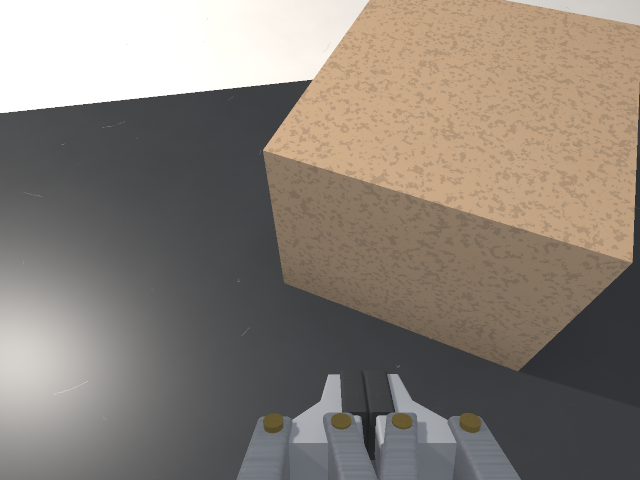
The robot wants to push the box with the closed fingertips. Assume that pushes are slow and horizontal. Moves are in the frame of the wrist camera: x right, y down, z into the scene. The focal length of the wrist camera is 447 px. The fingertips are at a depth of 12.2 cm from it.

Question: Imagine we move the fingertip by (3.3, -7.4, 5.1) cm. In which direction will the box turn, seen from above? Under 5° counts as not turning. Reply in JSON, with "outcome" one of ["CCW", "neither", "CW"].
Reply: {"outcome": "neither"}

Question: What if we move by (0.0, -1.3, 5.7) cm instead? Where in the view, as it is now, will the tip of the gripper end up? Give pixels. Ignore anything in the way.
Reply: (349, 312)

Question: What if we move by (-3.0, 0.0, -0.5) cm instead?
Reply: (249, 399)

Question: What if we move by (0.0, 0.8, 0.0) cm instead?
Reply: (362, 421)

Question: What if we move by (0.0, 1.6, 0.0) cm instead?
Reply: (362, 450)

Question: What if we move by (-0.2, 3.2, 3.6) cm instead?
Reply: (346, 448)

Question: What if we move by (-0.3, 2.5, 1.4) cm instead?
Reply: (349, 458)

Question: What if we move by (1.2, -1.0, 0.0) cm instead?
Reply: (406, 356)
